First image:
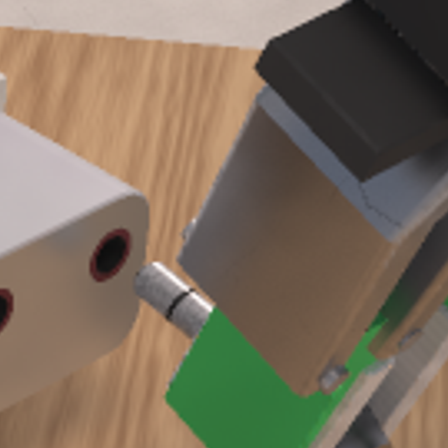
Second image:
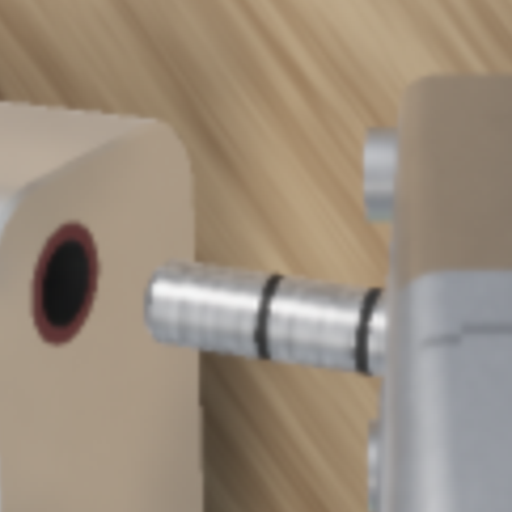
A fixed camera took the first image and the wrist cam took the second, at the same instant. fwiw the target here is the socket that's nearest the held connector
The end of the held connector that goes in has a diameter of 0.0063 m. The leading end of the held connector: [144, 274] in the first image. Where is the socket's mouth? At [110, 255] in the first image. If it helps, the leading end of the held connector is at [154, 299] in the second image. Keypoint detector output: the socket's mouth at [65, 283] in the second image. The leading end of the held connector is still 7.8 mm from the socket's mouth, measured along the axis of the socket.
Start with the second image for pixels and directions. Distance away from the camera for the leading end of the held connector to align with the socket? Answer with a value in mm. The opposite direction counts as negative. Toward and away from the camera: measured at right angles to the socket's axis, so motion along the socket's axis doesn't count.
0.1

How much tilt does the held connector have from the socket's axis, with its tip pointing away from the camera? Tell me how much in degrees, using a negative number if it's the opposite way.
-8

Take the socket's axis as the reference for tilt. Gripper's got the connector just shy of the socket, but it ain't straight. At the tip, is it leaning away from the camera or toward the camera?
Toward
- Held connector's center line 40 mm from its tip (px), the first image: [316, 418]
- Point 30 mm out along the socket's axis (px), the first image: [246, 335]
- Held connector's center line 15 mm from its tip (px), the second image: [346, 327]
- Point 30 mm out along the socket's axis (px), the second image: [430, 340]
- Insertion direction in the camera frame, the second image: [-0.93, -0.10, 0.36]
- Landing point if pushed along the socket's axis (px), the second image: [64, 285]
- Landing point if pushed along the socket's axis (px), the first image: [110, 254]

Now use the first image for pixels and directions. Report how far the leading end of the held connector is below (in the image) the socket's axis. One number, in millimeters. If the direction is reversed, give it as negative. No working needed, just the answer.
-0.1
